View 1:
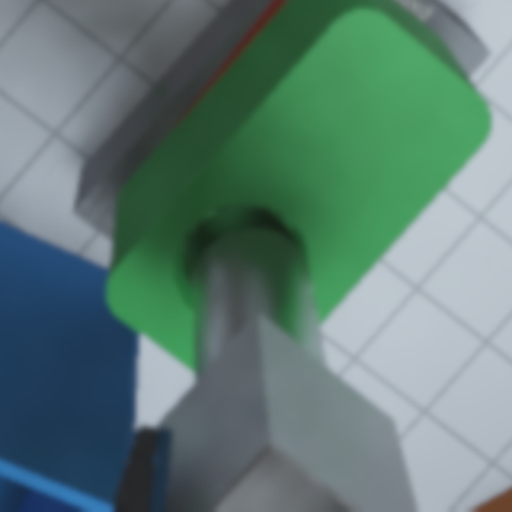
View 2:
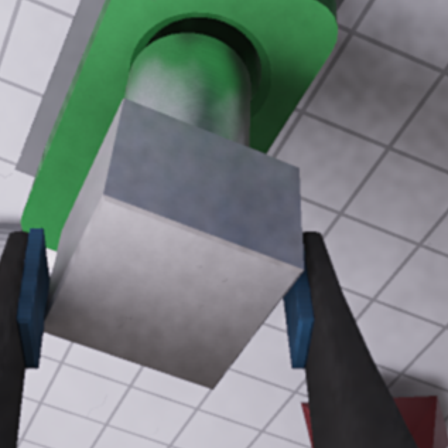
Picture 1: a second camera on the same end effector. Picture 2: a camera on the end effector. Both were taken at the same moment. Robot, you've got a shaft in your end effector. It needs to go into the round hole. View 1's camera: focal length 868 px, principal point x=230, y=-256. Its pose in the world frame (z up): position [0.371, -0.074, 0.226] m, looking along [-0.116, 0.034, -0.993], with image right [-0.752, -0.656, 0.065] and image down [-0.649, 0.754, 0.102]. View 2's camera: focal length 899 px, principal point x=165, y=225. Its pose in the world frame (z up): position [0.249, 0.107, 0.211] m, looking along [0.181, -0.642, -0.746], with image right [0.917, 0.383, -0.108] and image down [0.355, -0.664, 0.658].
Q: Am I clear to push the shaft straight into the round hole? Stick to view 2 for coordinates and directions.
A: Not yet. Move the shaft 1.8 mm to the right. Then slide it straight in.
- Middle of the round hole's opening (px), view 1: x=242, y=267
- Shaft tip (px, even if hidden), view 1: x=251, y=276
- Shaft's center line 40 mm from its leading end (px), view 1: x=268, y=451
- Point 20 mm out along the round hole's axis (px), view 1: x=250, y=342
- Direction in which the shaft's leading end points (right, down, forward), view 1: [-0.04, -0.10, 0.99]
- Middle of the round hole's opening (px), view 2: x=200, y=77
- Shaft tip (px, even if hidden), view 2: x=189, y=83
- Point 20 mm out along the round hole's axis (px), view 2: x=191, y=135
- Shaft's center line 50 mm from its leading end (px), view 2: x=169, y=255
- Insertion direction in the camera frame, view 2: [0.11, -0.66, 0.75]
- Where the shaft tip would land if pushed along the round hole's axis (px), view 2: x=190, y=76
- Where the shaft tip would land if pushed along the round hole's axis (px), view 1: x=250, y=269
